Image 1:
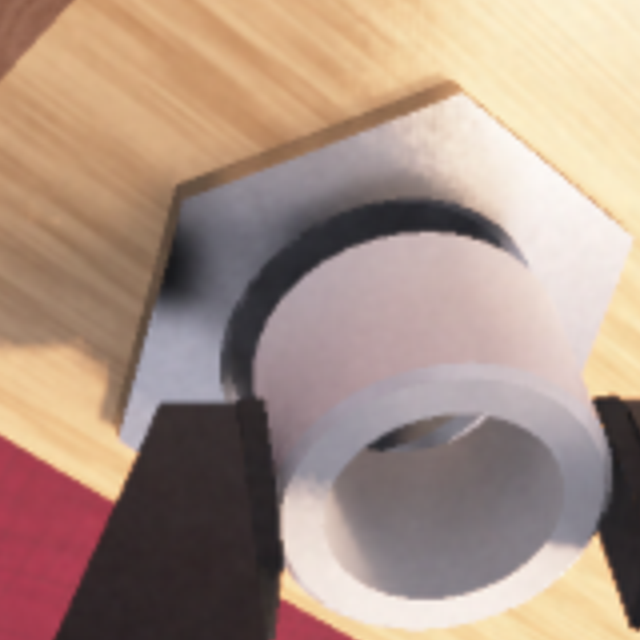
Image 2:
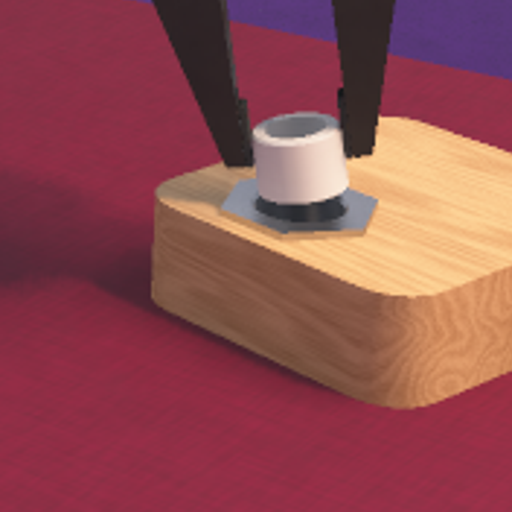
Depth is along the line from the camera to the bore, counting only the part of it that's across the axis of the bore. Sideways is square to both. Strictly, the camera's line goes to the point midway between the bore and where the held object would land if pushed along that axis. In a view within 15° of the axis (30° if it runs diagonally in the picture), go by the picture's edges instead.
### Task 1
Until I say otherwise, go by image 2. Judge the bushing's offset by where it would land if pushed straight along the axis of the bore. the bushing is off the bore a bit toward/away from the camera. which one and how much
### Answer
away, 1 mm
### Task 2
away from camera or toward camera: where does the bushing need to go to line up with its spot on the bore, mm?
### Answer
toward camera, 1 mm
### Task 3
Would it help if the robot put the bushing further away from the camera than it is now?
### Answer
No
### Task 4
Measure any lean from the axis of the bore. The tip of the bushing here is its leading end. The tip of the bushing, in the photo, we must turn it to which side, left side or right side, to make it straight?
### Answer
left
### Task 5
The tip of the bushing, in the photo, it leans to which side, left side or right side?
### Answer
right
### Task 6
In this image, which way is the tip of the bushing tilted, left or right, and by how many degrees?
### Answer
Right, 10 degrees
